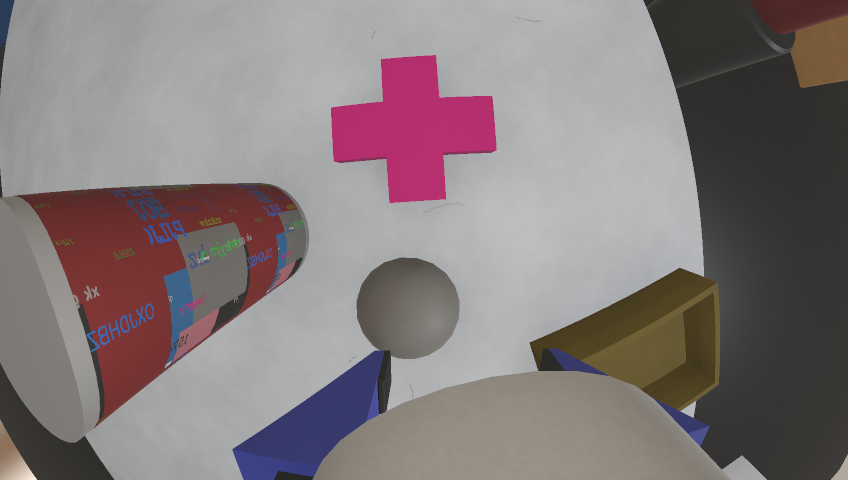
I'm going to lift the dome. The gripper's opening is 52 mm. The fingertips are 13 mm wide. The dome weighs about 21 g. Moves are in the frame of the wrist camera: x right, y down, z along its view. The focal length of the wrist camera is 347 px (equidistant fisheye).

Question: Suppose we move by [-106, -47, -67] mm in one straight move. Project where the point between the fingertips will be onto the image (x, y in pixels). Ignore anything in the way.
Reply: [37, 225]

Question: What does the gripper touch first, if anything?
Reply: The can

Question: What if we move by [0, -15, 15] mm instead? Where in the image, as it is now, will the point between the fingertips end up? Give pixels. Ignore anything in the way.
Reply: [463, 315]
